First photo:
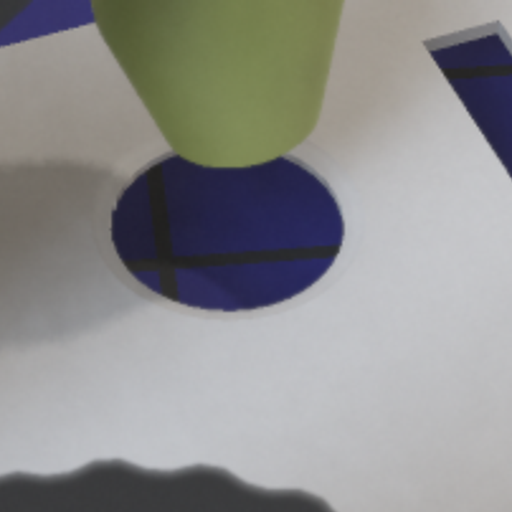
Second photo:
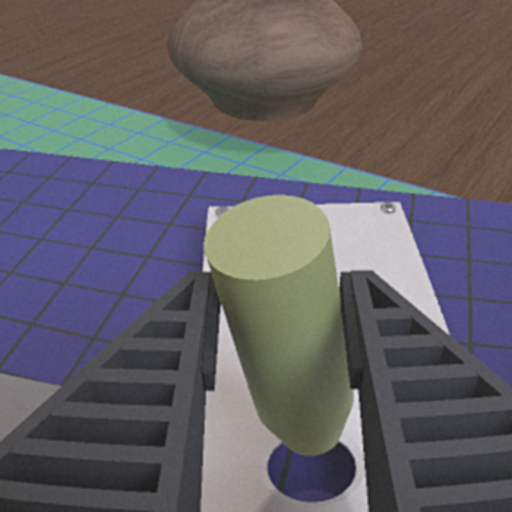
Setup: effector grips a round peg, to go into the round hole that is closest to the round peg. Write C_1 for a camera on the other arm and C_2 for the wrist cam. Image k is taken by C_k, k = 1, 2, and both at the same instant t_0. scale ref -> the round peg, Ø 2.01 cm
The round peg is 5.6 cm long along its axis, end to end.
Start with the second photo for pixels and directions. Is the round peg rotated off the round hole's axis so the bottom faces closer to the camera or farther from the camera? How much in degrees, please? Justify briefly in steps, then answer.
If it were straight, the round peg would be seen about 40° from end-on
It's seen about 33° from end-on
Its tail end leans 40 - 33 = 7° closer to the camera, so its bottom points farther from the camera
Final answer: 7 degrees farther

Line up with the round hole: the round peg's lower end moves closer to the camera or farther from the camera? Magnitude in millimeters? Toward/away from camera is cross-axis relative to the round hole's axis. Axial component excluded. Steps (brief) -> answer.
The second photo: bottom at (312, 429), round hole at (311, 464)
The first photo: bottom at (241, 116), round hole at (227, 216)
Let g be the gap along the axis, d the offset away from the second photo's camera, and s the offset to the right in the second photo
s ≈ -0.3 mm
In the second photo it looks 7.6 mm out along the axis: 0.6 g + 0.8 d = 7.6
In the first photo it looks 1.0 mm across the axis (right is positive): 0.96 d + 0.28 s = 1.0
Solving: g = 11.2 mm, d = 1.1 mm
Final answer: 1.1 mm closer
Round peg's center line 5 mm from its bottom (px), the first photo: (233, 66)
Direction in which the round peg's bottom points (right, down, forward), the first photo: [0.17, 0.64, 0.75]
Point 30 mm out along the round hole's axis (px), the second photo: (316, 373)
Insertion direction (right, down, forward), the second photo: [0.00, 0.89, 0.46]
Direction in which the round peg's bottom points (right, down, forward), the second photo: [0.16, 0.82, 0.56]
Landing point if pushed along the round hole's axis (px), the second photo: (310, 460)
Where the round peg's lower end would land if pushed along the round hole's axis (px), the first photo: (238, 212)

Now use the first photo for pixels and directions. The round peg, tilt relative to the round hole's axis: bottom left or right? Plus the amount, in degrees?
10 degrees right

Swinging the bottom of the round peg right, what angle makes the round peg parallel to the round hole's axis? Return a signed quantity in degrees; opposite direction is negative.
-10
